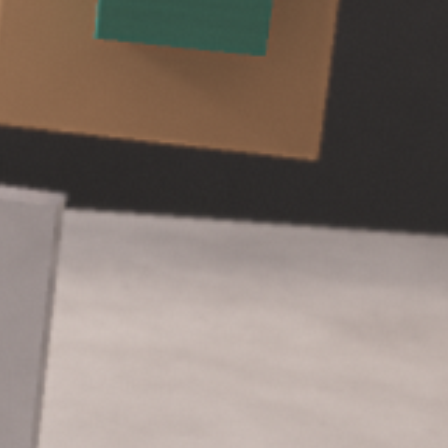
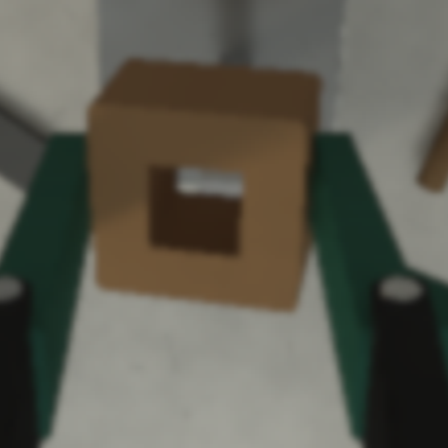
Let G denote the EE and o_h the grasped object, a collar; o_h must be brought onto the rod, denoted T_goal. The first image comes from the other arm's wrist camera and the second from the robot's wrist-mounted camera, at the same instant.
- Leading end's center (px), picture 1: (151, 141)
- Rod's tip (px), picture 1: (26, 195)
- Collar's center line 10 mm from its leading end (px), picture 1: (162, 51)
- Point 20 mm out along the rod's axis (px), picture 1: (44, 20)
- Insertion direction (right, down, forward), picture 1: [-0.08, 0.98, 0.20]
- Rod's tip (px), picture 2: (220, 200)
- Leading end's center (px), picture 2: (220, 155)
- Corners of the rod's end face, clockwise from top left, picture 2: (200, 180), (242, 182), (240, 219), (199, 217)
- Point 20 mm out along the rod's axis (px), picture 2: (214, 254)
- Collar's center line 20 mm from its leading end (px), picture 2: (195, 208)
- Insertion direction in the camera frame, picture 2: [0.07, -0.46, 0.89]
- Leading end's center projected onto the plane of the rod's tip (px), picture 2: (222, 136)
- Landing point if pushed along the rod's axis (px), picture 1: (143, 210)
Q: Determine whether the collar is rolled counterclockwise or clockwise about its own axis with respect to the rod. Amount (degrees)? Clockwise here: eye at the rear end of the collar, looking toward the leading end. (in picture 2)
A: Counterclockwise, 1 deg
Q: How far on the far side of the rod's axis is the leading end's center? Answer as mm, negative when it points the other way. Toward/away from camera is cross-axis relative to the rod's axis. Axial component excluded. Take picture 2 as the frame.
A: -13
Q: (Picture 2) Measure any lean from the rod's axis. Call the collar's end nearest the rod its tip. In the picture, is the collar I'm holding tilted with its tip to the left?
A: No
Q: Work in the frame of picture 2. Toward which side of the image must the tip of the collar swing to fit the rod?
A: Left
